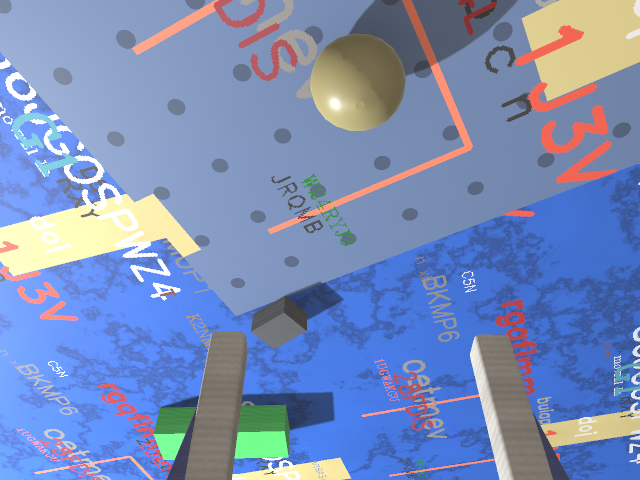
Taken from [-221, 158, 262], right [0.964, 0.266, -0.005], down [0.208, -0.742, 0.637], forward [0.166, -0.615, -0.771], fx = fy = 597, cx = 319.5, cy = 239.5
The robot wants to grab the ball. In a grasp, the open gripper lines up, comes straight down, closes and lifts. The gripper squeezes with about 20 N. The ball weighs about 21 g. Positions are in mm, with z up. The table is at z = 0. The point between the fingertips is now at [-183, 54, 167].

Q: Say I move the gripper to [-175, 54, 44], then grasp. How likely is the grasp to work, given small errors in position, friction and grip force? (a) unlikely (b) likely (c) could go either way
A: a

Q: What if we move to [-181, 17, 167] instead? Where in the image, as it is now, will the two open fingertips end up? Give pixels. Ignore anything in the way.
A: [229, 428] and [422, 430]

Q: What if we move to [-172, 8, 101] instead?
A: [269, 291] and [413, 293]

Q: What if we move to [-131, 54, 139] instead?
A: [431, 300] and [617, 302]

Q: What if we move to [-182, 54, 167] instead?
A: [251, 343] and [475, 345]

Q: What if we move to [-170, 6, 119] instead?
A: [270, 331] and [421, 333]

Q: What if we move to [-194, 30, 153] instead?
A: [198, 351] and [391, 352]

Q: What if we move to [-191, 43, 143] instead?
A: [220, 295] and [412, 297]
